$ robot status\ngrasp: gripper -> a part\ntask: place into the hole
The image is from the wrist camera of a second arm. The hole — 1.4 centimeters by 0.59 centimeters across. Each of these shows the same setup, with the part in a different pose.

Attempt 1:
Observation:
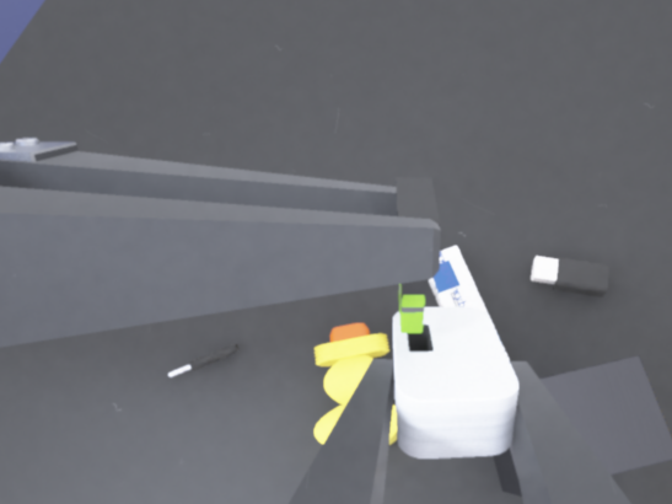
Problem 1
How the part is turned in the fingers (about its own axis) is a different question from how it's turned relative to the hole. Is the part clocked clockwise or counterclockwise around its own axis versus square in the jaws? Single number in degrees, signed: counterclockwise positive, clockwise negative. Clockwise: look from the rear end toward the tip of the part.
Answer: 0
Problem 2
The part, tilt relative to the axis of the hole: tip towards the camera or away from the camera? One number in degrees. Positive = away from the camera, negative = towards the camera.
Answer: 16
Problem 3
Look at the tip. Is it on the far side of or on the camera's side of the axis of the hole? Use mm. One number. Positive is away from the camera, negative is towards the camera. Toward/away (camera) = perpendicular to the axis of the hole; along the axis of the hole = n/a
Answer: -0.4
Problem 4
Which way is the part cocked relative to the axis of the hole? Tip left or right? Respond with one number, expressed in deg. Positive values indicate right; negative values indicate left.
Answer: -2
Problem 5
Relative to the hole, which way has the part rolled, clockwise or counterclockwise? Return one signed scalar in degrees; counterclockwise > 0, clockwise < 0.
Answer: 0
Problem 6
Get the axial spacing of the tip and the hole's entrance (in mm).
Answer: 6.7

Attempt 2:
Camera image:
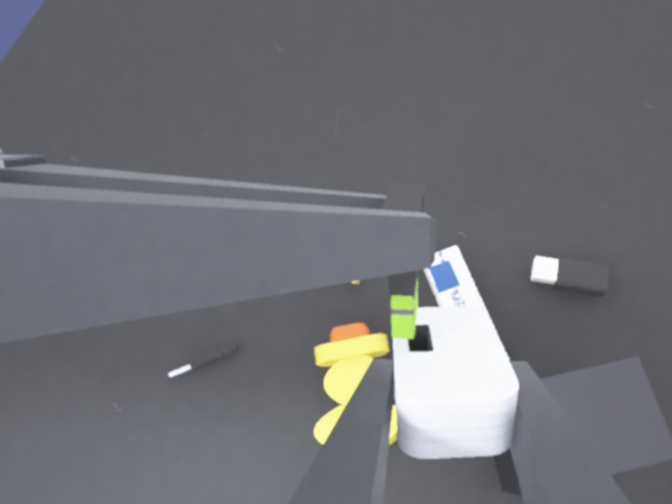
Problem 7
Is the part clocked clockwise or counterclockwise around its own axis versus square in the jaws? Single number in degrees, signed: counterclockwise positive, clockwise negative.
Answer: -16
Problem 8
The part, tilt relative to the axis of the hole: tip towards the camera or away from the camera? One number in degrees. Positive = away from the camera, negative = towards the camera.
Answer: 8
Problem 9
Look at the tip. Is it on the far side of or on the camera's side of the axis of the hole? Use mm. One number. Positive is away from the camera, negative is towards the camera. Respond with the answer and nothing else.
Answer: -0.7
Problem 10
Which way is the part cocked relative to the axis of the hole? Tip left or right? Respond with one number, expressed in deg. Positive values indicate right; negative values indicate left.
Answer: 0
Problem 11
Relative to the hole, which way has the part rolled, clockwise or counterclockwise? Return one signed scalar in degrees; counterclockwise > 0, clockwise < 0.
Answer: -8
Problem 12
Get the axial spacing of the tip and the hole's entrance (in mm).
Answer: 4.7

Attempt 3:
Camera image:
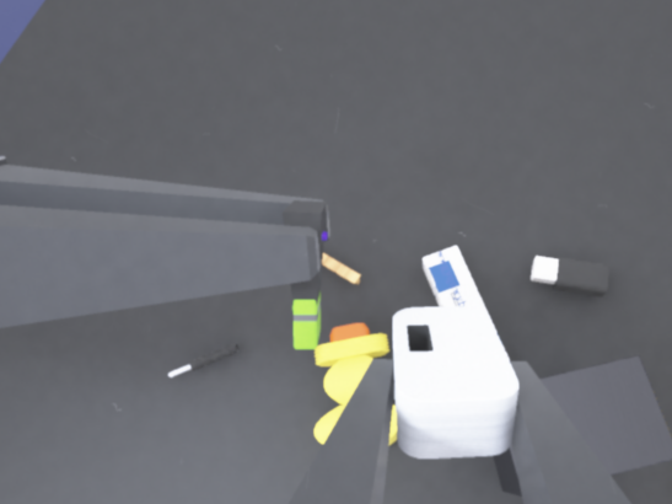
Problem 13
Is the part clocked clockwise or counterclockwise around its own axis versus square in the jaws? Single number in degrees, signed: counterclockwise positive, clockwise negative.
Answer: 2
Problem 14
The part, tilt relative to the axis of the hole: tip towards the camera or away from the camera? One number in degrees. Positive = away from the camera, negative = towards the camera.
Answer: -7
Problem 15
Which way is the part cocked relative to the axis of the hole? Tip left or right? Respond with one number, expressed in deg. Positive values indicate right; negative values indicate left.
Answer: -4
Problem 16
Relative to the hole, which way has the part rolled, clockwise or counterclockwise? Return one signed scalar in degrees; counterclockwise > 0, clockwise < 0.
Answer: 3
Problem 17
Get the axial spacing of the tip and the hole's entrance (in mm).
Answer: 1.3

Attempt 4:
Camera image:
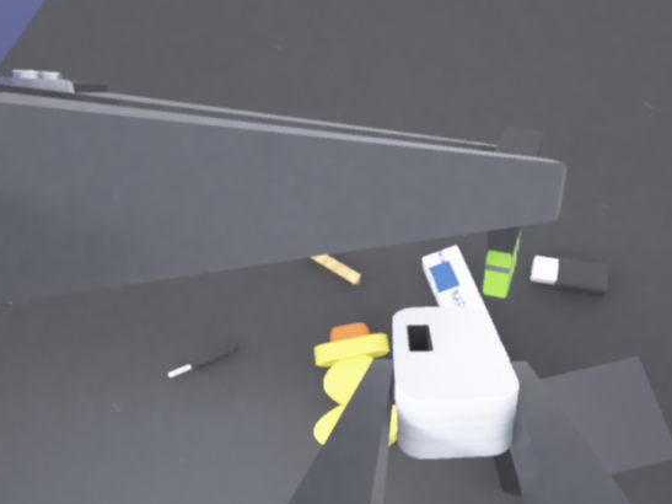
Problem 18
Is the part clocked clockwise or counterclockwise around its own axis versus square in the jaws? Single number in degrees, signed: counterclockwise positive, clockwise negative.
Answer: -31
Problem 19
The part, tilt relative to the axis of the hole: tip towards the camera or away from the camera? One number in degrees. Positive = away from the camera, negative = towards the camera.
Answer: 16
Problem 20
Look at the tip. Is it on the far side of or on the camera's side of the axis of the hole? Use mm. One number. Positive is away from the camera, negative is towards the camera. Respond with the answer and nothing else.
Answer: -0.3
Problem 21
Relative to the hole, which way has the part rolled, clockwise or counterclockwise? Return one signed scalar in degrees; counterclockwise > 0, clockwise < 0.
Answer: -22
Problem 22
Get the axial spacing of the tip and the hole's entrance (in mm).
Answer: 17.7

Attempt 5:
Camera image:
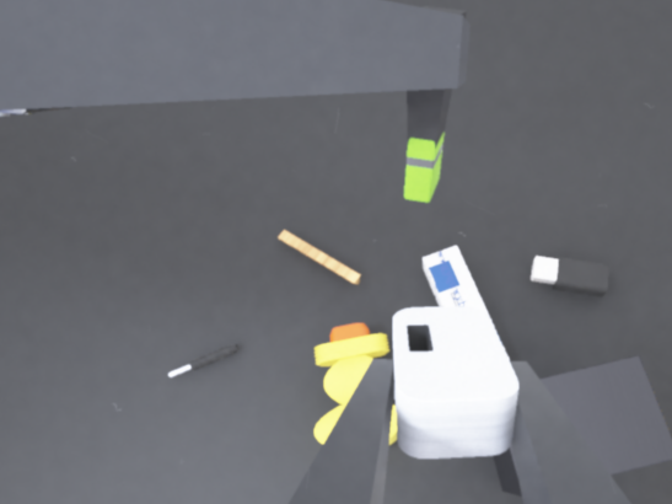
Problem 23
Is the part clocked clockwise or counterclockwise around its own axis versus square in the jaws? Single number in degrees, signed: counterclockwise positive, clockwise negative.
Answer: -14
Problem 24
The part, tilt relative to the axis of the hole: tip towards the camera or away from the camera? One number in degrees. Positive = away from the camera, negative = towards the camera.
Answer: 10
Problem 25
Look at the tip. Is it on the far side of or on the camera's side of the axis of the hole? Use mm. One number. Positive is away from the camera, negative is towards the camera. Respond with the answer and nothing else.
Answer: -5.0
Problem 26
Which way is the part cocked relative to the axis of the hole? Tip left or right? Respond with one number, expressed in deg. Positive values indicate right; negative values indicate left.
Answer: -4
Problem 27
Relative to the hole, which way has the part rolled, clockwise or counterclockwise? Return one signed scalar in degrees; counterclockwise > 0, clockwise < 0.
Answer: -14
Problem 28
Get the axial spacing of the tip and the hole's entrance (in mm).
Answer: 40.2

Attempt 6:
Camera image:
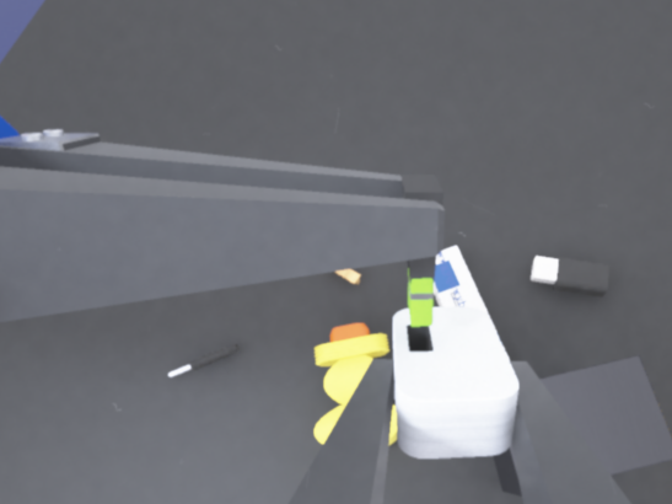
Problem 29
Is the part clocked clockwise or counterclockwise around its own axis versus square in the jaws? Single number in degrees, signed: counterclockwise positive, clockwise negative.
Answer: 0
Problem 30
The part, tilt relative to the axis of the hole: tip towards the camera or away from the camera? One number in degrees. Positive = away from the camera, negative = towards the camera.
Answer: 0
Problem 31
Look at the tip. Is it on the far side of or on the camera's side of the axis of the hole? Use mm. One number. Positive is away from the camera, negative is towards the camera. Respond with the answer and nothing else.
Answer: 0.0
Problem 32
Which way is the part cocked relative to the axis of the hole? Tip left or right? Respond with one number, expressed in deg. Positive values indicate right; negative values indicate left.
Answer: 0
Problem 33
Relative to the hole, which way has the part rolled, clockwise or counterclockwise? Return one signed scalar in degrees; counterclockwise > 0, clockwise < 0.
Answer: 0
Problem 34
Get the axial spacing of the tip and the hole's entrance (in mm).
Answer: 7.0

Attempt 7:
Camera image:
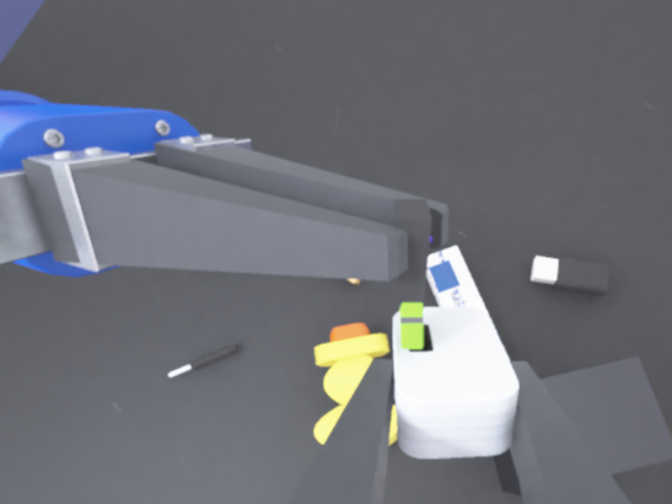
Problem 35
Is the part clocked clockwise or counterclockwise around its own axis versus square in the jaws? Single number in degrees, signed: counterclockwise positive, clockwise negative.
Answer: 30
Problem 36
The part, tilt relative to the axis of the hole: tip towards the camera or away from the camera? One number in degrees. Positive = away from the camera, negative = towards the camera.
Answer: -1
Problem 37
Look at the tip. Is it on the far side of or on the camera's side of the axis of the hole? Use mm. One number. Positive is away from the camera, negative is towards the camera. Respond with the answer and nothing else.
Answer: -1.6
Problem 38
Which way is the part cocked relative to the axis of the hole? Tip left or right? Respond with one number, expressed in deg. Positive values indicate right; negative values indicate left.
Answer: 0
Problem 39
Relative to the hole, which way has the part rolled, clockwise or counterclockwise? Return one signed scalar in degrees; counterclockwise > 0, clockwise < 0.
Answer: -1
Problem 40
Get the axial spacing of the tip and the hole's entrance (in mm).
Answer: 1.2

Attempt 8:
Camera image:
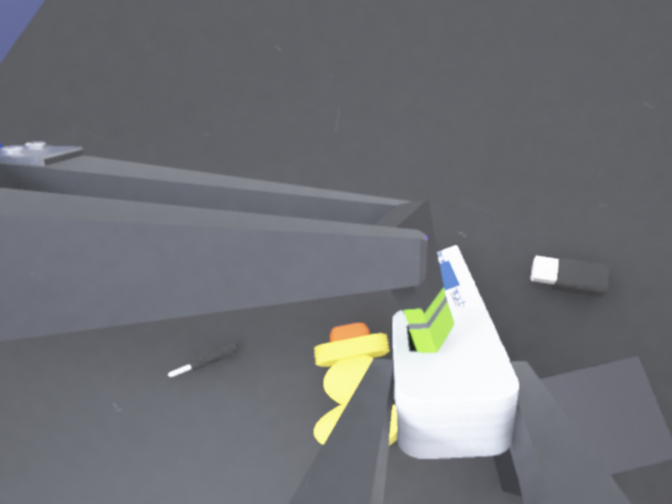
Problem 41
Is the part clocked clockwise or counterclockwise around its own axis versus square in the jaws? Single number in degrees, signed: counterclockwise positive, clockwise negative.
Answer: -28
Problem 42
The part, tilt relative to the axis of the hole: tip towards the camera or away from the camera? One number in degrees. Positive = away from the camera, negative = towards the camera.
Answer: 0
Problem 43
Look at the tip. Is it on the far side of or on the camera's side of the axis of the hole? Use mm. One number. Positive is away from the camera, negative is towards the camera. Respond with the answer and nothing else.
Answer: -3.1
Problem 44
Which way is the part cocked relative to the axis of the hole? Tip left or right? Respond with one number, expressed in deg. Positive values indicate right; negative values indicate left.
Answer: 18
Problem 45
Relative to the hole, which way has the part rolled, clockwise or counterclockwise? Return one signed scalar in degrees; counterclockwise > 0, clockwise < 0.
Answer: -28
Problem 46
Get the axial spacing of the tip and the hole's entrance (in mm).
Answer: 1.6
